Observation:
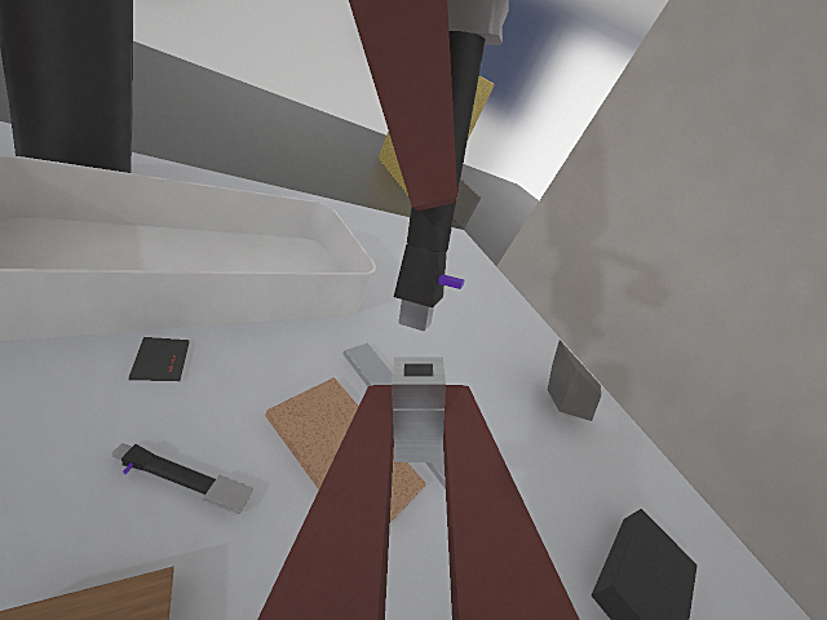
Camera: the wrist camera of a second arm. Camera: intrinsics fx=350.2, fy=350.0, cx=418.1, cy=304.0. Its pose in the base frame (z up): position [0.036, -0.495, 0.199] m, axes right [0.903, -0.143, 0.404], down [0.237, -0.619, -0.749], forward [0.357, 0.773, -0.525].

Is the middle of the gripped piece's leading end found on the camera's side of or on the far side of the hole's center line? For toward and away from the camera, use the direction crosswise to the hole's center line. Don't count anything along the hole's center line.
Camera's side

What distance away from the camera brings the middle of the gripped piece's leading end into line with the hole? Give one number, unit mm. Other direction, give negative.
+1.2

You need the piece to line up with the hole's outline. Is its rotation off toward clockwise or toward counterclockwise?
It's off toward clockwise.

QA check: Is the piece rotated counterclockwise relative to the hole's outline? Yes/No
No

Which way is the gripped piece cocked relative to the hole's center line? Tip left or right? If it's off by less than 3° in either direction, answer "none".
Left

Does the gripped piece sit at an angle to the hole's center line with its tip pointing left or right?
Left

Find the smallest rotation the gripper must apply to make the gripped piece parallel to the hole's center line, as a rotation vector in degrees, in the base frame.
[4, -9, 3]

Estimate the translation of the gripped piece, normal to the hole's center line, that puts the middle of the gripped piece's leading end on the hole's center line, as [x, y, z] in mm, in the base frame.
[0.9, 1.1, 0.2]

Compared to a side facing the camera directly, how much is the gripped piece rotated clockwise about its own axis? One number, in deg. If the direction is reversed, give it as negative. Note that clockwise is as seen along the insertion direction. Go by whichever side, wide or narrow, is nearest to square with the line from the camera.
+17

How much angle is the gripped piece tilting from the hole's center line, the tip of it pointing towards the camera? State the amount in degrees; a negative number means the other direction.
+6

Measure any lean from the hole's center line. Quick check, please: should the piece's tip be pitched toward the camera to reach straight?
No

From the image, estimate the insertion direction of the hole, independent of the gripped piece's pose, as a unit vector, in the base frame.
[0.38, -0.19, -0.91]

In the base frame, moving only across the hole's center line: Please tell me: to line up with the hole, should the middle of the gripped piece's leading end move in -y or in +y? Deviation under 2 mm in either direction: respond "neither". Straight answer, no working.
neither

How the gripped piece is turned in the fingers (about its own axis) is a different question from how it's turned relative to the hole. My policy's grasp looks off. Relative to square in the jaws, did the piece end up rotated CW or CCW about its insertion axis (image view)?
CW

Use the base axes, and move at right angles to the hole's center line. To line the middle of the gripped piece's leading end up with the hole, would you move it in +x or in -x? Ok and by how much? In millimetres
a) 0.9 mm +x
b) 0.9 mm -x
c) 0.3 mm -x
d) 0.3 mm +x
a
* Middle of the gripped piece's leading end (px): x=414, y=324
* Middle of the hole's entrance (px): x=418, y=369
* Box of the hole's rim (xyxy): [403, 363, 433, 376]
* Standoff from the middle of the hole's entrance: 12.0 mm
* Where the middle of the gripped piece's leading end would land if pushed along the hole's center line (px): x=415, y=373
